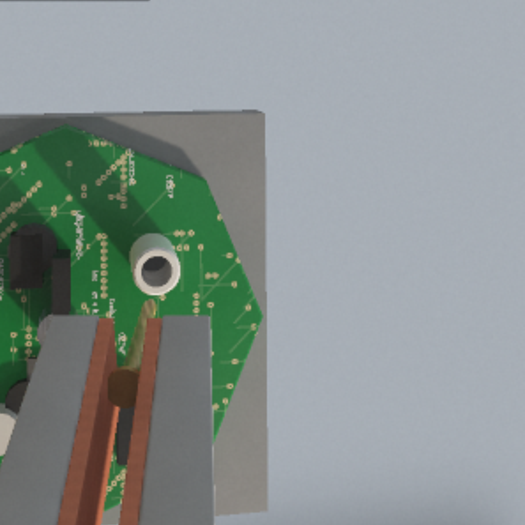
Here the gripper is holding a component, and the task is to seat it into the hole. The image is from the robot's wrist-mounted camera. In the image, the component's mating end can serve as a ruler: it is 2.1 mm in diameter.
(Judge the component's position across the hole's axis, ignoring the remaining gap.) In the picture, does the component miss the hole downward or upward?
It misses downward in the picture.
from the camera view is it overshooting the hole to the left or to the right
to the left
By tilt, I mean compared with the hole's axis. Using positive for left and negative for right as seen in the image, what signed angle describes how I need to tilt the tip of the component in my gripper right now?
9.4°
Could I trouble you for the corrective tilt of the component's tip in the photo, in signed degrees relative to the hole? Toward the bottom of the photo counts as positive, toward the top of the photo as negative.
+4.3°
